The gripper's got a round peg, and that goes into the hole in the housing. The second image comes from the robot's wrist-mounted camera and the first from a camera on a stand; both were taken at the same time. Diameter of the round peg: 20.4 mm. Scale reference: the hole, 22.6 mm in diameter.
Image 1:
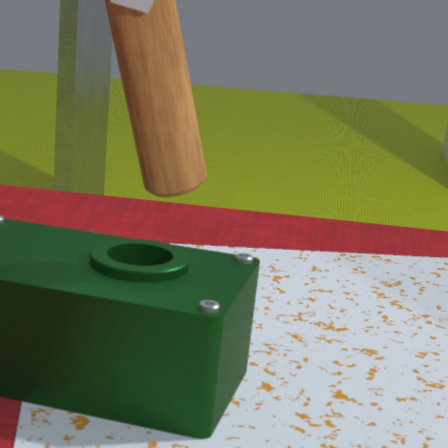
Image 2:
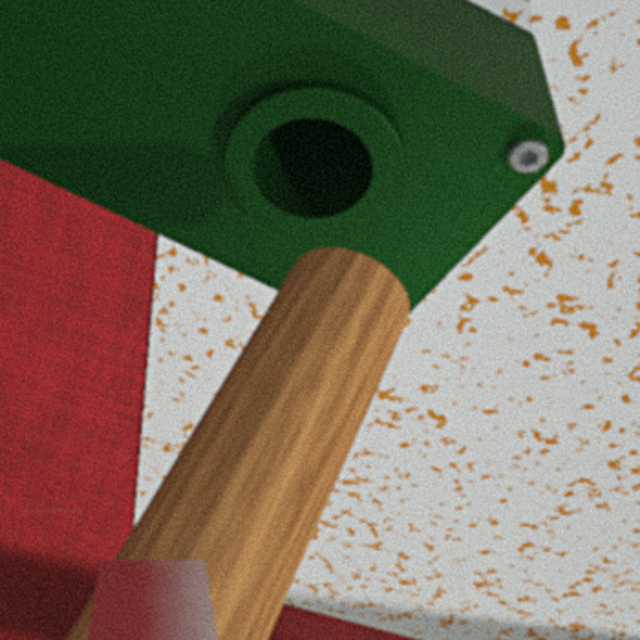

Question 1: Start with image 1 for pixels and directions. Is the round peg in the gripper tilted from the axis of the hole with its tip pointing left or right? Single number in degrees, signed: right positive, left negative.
15.0
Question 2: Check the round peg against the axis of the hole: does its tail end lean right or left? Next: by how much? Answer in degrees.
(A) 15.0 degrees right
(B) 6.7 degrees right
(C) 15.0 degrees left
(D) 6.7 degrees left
C
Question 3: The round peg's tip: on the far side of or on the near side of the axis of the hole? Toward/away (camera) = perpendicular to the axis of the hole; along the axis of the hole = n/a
Near side
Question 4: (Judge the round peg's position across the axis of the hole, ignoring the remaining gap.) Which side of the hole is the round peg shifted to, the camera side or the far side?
The camera side, 4 mm.
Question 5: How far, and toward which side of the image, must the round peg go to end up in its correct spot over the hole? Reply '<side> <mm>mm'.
left 10mm
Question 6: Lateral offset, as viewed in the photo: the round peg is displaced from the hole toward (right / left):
Right
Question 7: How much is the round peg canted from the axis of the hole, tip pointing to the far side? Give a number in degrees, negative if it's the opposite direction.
6.5
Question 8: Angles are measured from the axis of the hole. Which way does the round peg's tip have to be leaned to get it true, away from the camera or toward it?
Toward
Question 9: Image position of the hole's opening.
(139, 254)
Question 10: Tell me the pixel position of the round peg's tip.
(176, 186)
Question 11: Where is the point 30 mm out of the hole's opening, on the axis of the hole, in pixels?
(146, 167)
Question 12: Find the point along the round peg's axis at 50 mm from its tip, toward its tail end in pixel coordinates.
(146, 33)
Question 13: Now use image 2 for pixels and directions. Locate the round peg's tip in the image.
(351, 288)
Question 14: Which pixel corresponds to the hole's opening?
(311, 170)
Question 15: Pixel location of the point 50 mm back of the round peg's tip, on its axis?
(219, 540)
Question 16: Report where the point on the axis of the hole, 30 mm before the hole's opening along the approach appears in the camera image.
(294, 273)
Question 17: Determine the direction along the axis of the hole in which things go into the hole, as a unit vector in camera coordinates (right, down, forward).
[0.24, -0.64, 0.73]
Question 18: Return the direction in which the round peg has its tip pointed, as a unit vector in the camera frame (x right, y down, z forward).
[0.49, -0.63, 0.60]
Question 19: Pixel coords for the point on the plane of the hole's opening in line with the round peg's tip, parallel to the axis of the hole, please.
(359, 200)
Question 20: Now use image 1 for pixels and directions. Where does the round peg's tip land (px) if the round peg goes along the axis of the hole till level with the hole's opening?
(170, 260)
